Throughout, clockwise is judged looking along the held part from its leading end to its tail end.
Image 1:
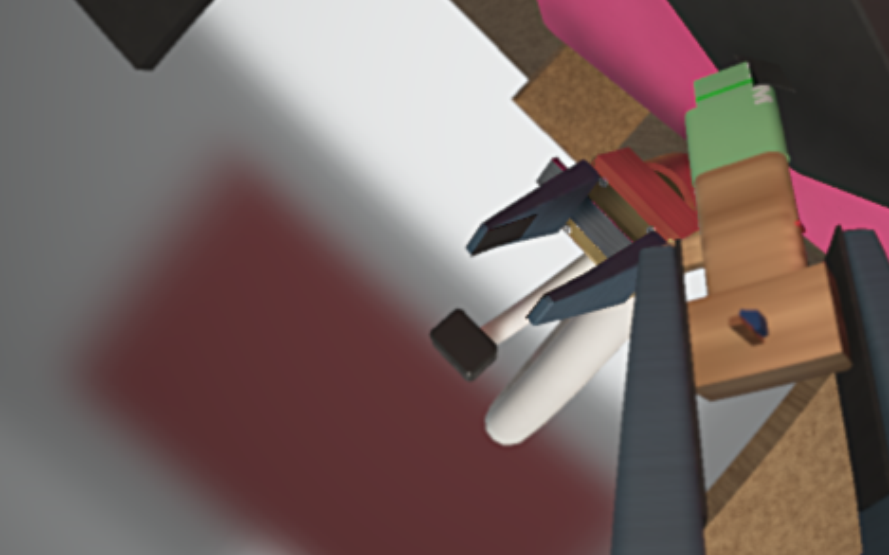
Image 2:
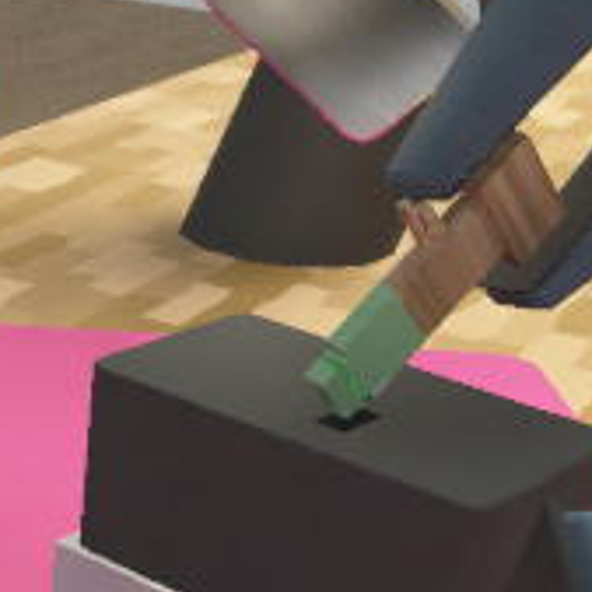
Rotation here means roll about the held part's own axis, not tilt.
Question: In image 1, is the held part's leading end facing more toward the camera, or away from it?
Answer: Away
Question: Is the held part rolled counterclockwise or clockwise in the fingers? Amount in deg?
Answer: Clockwise, 25°
